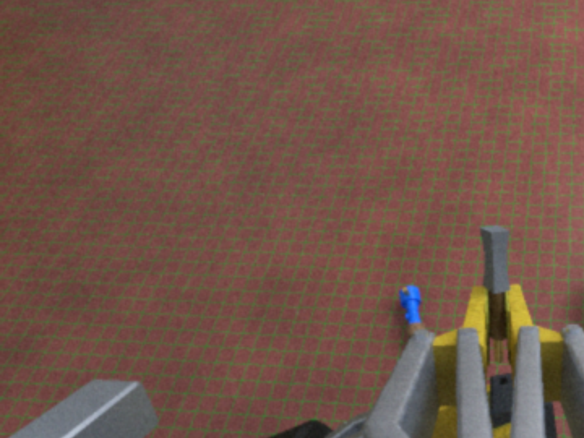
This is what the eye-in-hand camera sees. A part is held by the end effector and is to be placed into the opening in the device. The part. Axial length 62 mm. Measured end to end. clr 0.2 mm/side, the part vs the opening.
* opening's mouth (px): (502, 381)
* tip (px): (498, 360)
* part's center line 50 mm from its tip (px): (495, 257)
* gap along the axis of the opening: 12.0 mm
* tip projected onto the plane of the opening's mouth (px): (502, 381)
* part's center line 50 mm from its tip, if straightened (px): (479, 260)
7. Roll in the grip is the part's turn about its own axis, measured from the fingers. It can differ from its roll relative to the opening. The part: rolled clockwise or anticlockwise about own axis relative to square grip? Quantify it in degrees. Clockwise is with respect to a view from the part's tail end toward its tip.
Unclear from this view: somewhere between 21.0° clockwise and 38.0° anticlockwise. A closer look or another angle would help.
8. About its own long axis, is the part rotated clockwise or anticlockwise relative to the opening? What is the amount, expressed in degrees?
Unclear from this view: probably between 3.0° clockwise and 56.0° anticlockwise. I'd look again from closer, or from another side.
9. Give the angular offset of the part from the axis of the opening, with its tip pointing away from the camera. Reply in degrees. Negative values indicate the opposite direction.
-1.4
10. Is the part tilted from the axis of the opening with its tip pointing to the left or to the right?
left
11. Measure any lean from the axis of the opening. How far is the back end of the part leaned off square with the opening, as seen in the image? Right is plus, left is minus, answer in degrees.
7.9°
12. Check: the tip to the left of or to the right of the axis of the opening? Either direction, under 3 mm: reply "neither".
neither
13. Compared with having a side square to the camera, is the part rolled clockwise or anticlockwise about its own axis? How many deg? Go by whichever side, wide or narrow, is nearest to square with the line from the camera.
Hard to tell from this view: somewhere between 17.0° anticlockwise and 76.0° anticlockwise. I'd look again from closer, or from another side.
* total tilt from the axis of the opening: 8.0°
